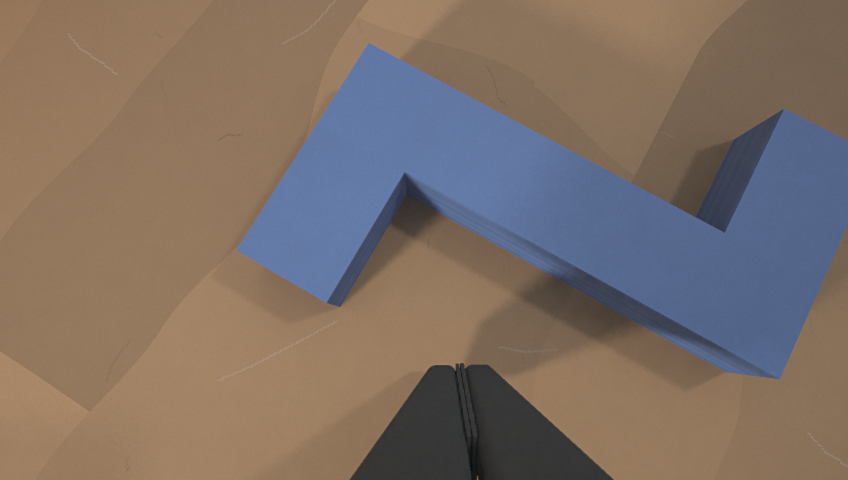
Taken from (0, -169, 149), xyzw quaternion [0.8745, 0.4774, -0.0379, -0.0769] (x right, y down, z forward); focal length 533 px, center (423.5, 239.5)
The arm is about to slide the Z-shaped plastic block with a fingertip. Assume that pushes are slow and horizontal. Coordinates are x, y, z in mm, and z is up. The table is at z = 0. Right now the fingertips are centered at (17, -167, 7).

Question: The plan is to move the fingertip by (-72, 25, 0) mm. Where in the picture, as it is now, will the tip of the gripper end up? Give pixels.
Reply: (393, 111)

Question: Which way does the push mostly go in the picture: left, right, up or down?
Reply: up

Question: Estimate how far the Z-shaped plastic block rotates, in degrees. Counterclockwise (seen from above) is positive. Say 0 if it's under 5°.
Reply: -21
